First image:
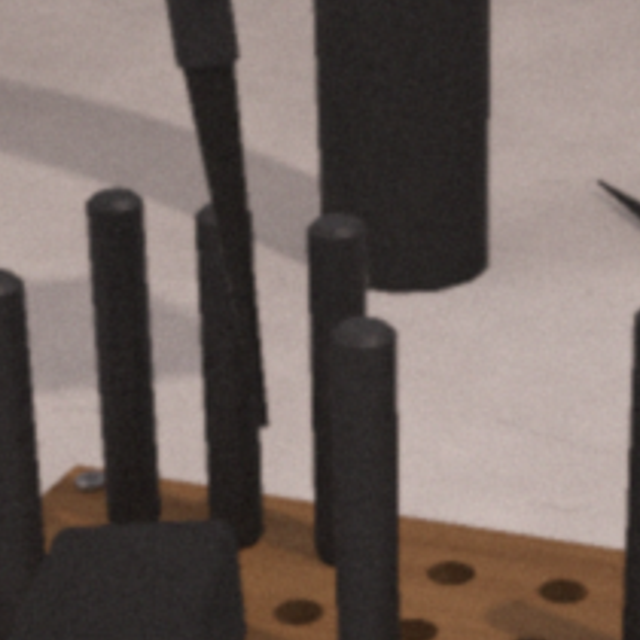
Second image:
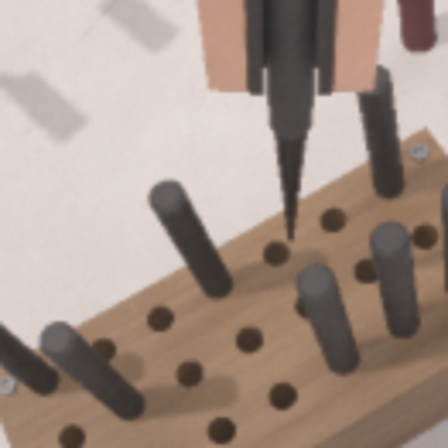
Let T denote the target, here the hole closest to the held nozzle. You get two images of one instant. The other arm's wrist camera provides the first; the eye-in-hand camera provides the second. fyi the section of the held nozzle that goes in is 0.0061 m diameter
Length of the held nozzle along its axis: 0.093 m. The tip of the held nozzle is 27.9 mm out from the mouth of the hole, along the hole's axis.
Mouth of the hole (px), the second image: (309, 305)

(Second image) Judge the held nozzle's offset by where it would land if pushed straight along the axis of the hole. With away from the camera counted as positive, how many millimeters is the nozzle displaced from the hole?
4 mm

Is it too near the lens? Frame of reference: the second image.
No
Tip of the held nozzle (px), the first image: (264, 426)
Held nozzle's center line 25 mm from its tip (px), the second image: (290, 180)
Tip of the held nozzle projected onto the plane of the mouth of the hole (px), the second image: (309, 287)
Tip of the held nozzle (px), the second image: (290, 238)
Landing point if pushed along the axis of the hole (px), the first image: (271, 624)

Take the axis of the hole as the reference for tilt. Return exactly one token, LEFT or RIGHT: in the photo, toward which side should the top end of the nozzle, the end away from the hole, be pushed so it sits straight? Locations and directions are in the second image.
LEFT

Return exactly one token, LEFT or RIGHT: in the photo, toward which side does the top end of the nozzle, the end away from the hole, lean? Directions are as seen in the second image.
RIGHT
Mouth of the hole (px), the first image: (298, 612)
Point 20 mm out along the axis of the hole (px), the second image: (296, 273)
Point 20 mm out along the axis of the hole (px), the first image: (294, 473)
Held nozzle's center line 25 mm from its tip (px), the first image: (234, 230)

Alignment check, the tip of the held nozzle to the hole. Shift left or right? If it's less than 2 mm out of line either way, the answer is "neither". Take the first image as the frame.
Right
